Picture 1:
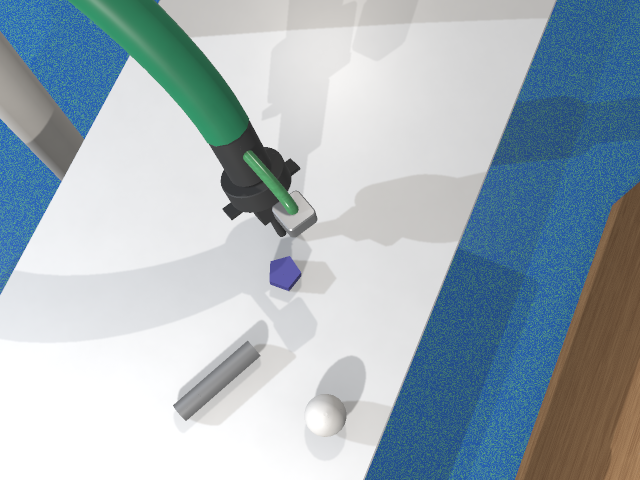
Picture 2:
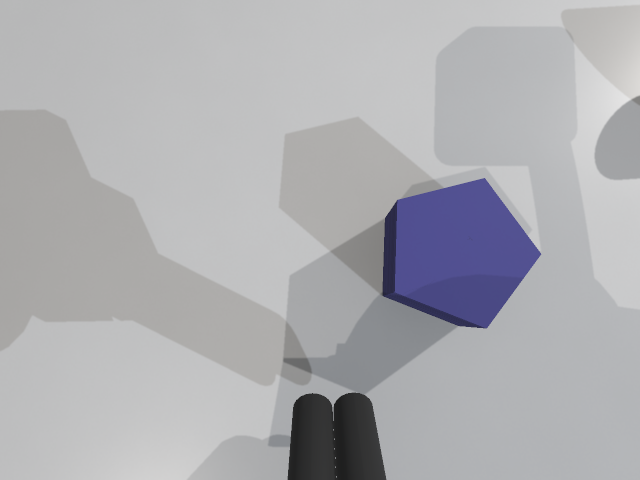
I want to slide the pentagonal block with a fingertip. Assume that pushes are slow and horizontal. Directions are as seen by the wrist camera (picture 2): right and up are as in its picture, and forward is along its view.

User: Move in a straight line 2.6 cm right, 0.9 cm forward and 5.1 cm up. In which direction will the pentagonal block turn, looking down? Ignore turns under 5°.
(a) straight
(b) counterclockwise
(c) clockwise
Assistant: c
